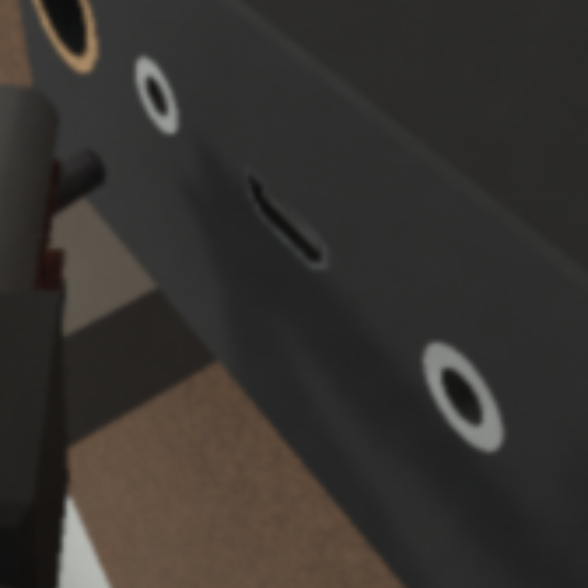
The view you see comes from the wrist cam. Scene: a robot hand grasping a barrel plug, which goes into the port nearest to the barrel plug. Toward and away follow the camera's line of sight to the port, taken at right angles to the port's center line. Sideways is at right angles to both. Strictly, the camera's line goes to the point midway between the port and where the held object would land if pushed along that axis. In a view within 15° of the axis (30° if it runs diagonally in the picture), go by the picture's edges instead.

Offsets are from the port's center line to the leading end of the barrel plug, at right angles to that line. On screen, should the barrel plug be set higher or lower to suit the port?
higher
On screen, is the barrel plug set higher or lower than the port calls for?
lower
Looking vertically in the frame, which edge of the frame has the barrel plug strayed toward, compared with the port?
The bottom edge
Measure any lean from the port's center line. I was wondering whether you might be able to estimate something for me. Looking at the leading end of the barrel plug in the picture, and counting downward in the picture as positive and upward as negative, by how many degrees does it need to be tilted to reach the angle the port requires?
+8°
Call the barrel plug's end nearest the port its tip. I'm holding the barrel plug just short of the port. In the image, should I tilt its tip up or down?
Down
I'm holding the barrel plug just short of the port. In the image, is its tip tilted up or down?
Up
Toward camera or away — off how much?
4.6 mm away from the camera.
